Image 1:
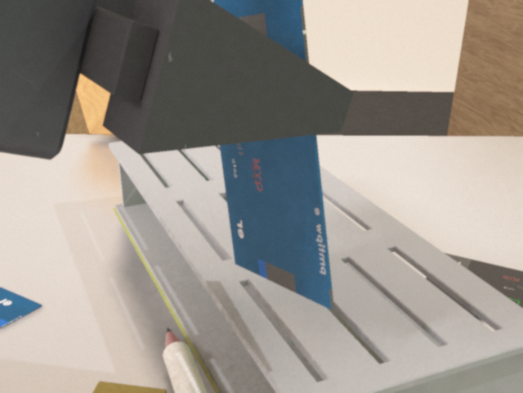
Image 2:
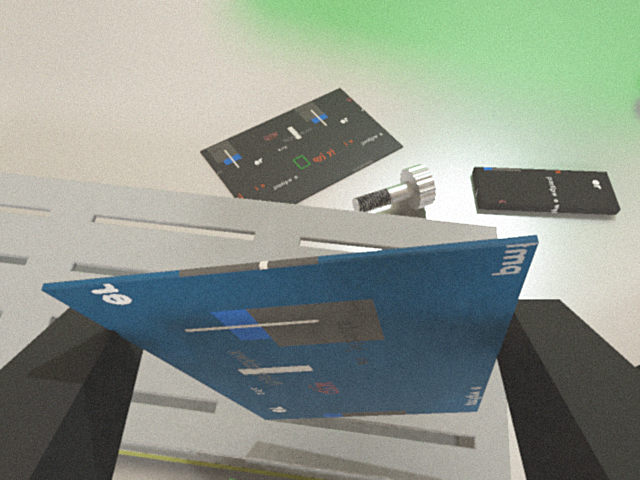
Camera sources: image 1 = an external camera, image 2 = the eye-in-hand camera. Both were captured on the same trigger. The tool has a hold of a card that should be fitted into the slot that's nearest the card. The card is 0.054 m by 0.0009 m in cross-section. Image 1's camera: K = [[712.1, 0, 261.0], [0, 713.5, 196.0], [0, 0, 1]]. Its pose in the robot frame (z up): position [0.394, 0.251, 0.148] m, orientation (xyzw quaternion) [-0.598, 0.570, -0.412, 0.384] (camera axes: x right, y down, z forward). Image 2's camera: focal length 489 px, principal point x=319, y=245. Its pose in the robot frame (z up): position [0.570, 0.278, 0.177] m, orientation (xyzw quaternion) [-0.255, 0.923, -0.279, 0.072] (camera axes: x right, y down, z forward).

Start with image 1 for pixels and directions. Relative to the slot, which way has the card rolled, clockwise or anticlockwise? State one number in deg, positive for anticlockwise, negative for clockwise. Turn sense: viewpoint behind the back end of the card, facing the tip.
7
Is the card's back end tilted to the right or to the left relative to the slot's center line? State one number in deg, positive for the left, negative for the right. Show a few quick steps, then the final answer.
Tip at x=279, y=284
50 mm back along its center line: x=258, y=111
If it were straight, that would be at x=277, y=117
The difference has a component of 19.1 px to the left
At about 3.75 px/mm, that's 19.1 / 3.75 = 5.1 mm
Its back end leans asin(5.1 / 50) = 6° that way, so its tip points to the right
Final answer: 6
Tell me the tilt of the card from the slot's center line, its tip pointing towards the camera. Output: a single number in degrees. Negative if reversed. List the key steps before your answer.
If it were straight, the card would be seen about 60° from end-on
It's seen about 70° from end-on
Its back end leans 70 - 60 = 10° further from the camera, so its tip points nearer to the camera
Final answer: 10
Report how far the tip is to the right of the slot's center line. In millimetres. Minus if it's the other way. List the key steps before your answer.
Tip at x=279, y=284, slot at x=278, y=324
Gap along the axis ≈ 11.7 mm
Pushed straight in, it lands at x=279, y=319
Its miss has a component of 1.3 px to the right
Scale that way ≈ 3.41 px/mm
Offset = 1.3 / 3.41 = 0.4 mm
Final answer: 0.4
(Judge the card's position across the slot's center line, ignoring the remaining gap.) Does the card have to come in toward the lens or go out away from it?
in
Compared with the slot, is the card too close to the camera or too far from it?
Too far
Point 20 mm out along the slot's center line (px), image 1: x=277, y=263
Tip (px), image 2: x=367, y=414
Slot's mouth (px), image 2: x=371, y=428
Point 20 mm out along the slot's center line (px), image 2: x=379, y=415
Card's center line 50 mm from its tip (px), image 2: x=330, y=359
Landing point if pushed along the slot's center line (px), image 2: x=363, y=422
